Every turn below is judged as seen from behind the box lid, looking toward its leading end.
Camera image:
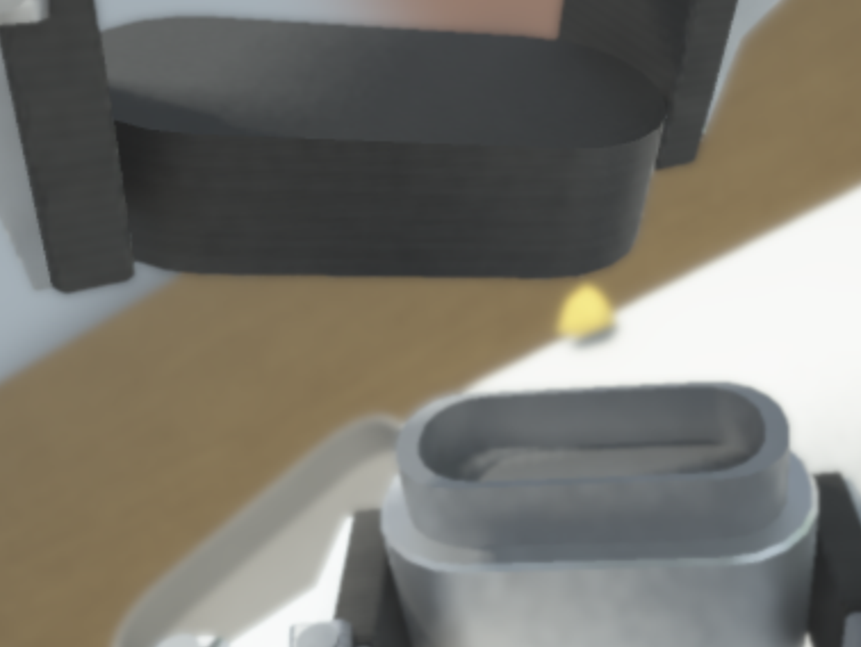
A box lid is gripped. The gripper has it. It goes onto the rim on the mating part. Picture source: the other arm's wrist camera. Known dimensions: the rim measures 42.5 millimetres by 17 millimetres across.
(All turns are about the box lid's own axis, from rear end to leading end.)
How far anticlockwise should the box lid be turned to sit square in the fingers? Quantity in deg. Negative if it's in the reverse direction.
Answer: +23
